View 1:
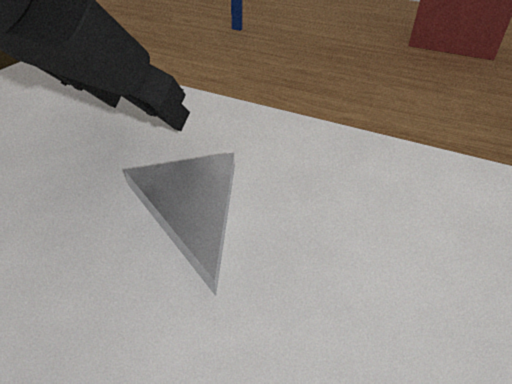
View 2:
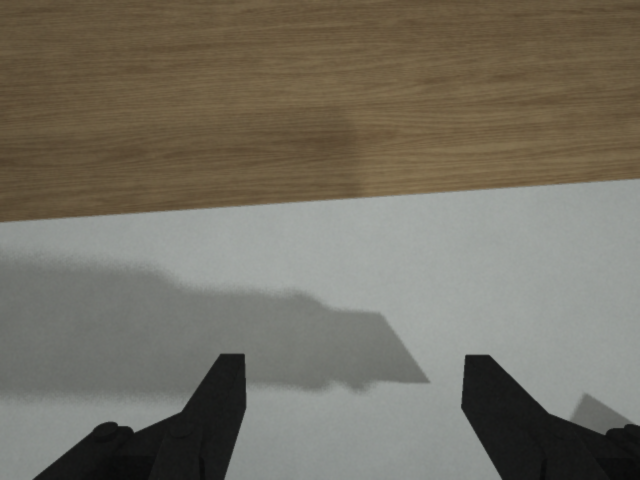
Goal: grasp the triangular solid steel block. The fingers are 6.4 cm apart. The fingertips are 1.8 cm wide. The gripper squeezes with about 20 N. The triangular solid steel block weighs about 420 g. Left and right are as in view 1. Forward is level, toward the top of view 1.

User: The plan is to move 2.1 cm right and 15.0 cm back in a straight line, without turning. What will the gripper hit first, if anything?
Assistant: The triangular solid steel block
